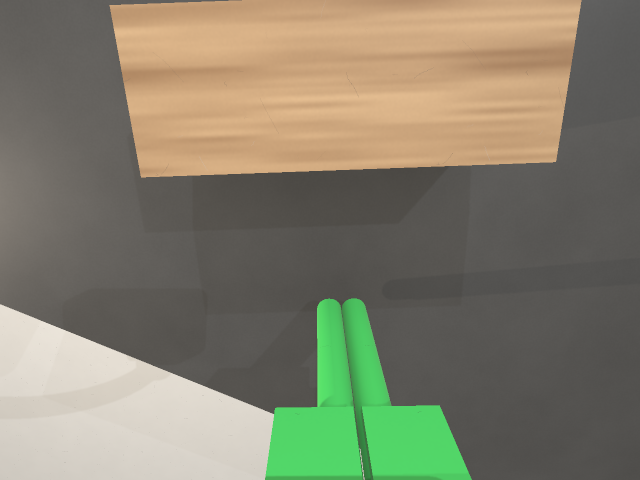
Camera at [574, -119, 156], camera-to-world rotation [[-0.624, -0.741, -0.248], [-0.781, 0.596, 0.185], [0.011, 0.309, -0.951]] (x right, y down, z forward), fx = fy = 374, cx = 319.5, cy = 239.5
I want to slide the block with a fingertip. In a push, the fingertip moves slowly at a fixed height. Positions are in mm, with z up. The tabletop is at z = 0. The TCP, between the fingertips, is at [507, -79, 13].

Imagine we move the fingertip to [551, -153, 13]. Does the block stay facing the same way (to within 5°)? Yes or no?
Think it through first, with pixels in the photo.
The push goes from [341, 308] to [427, 109].
In the photo, it goes mostly up.
The center of mass is at [339, 95].
The push's line passes right of the center of mass.
Pushing up, right of the center of mass, turns it counterclockwise.
Answer: No

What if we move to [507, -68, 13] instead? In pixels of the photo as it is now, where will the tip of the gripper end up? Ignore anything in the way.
[321, 322]

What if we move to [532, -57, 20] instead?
[260, 305]
